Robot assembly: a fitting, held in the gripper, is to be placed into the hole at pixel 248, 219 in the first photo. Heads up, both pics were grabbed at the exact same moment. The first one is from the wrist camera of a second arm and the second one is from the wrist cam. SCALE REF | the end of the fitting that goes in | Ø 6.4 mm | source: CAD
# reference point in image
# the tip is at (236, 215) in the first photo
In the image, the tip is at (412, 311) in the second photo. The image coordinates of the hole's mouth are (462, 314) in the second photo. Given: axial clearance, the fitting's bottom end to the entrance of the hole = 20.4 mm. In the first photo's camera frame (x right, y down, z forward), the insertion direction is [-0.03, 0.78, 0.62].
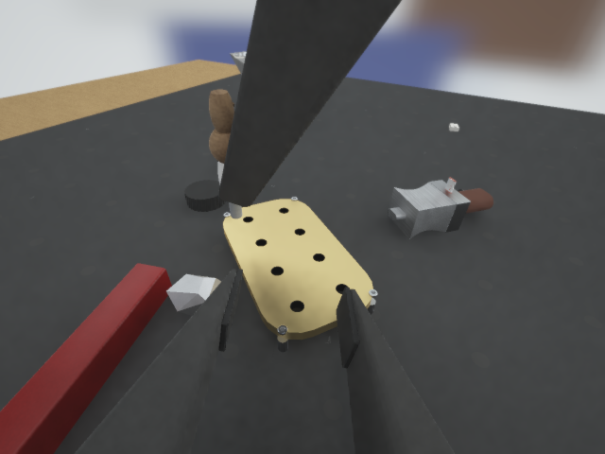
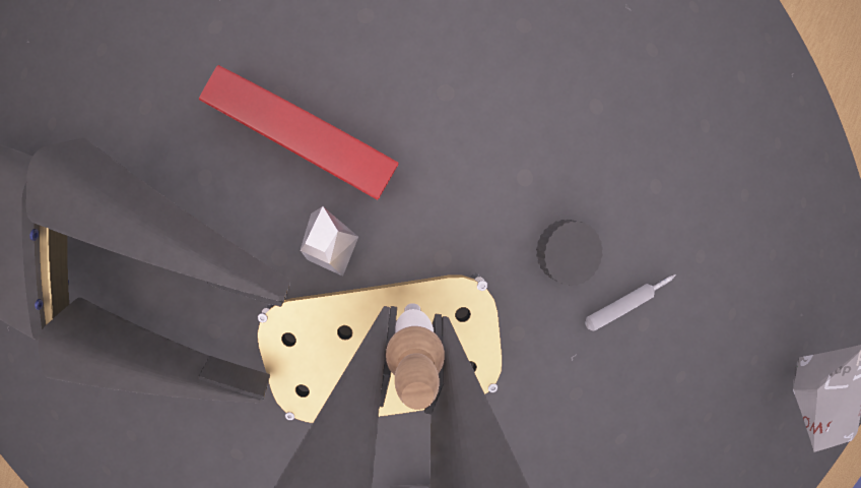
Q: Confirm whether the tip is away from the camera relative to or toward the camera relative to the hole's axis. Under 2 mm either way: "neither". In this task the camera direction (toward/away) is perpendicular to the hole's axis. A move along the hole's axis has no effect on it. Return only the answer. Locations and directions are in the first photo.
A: toward
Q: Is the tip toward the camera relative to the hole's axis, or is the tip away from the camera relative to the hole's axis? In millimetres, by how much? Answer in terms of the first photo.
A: 23.2 mm toward
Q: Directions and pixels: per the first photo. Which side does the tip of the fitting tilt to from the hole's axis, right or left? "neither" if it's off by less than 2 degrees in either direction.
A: neither
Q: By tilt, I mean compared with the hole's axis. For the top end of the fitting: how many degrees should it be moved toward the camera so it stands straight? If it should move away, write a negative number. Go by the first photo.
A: -1.8°
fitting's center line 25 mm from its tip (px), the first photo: (231, 176)
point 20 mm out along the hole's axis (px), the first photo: (245, 193)
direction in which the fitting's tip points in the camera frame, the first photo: [-0.04, 0.77, 0.64]
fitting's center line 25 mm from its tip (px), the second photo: (413, 334)
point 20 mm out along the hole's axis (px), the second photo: (471, 330)
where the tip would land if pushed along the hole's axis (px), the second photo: (410, 297)
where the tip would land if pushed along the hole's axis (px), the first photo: (240, 243)
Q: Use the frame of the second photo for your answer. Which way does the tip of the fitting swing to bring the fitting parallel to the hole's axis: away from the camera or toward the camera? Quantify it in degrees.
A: 0.9 degrees toward
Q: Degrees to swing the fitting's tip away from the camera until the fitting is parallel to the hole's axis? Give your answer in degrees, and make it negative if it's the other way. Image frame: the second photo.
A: -0.9
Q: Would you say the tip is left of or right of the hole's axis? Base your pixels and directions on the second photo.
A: left
